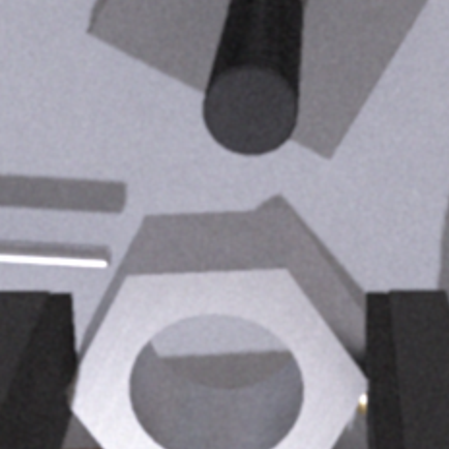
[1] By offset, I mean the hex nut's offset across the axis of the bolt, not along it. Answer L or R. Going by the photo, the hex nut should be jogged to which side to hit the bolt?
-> L
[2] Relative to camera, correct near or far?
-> Far
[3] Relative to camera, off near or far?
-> Near
